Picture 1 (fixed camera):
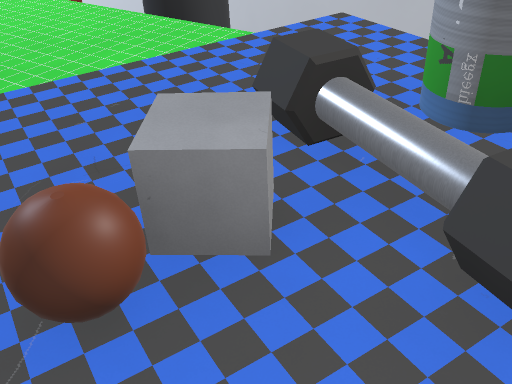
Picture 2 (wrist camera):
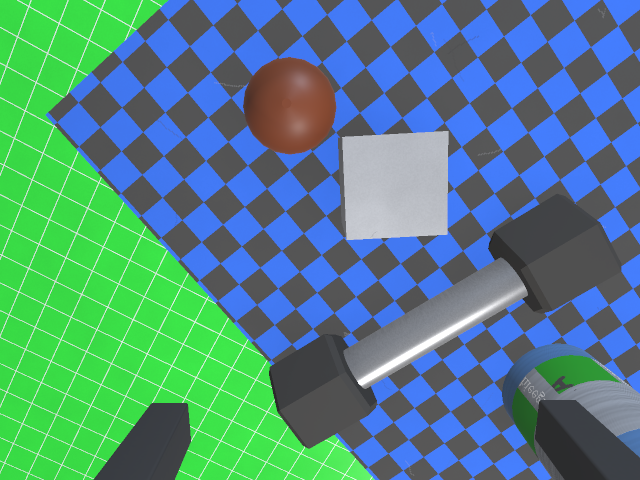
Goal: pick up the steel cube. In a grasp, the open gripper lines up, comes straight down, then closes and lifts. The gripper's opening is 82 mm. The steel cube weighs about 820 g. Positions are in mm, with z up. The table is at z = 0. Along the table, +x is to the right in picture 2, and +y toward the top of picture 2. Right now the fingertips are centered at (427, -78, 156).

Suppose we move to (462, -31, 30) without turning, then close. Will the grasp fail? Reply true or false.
false

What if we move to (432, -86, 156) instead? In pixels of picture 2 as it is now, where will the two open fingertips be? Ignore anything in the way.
(212, 455) and (552, 452)

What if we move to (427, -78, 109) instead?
(229, 335) and (469, 333)

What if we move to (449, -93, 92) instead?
(298, 352) and (509, 350)
